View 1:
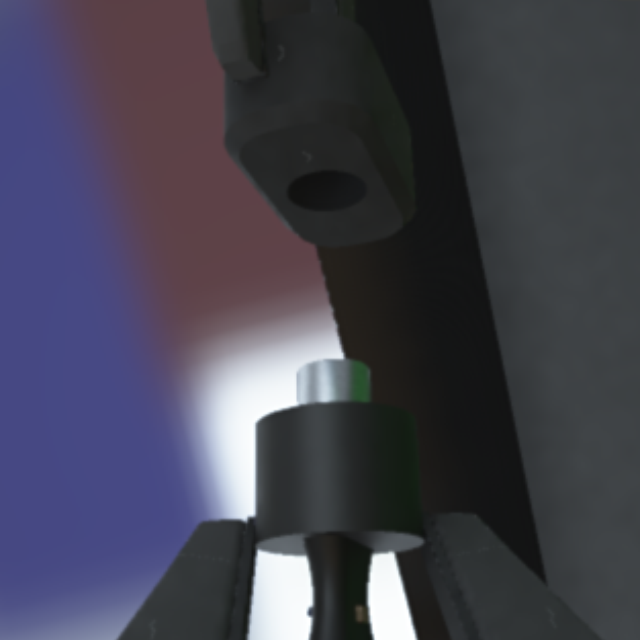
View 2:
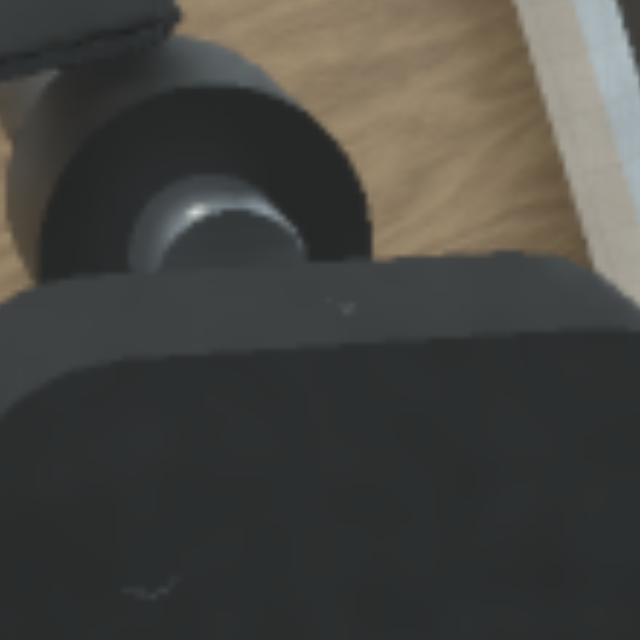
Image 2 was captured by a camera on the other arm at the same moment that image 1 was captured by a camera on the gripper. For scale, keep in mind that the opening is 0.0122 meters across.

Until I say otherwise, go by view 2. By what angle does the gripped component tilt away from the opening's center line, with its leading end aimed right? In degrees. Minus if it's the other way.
0

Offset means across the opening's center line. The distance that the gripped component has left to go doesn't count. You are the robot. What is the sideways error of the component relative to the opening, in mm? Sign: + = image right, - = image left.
+3.0 mm

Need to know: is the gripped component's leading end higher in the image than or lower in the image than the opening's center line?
higher

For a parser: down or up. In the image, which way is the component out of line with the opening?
up
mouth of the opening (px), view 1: (326, 191)
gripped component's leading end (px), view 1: (333, 370)
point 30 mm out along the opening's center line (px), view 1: (334, 380)
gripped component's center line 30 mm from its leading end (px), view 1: (340, 582)
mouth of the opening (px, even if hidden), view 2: (285, 449)
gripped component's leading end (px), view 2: (232, 285)
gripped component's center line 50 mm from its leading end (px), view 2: (104, 113)
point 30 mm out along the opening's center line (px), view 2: (179, 291)
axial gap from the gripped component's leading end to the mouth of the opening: 27.4 mm
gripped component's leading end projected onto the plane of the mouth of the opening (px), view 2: (338, 428)
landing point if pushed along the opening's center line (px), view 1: (326, 202)

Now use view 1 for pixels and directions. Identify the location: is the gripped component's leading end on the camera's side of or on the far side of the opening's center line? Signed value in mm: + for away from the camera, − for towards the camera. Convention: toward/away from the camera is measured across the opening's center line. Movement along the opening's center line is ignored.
3.1

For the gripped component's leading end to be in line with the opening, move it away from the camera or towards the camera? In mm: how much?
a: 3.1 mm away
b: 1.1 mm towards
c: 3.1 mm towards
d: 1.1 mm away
c
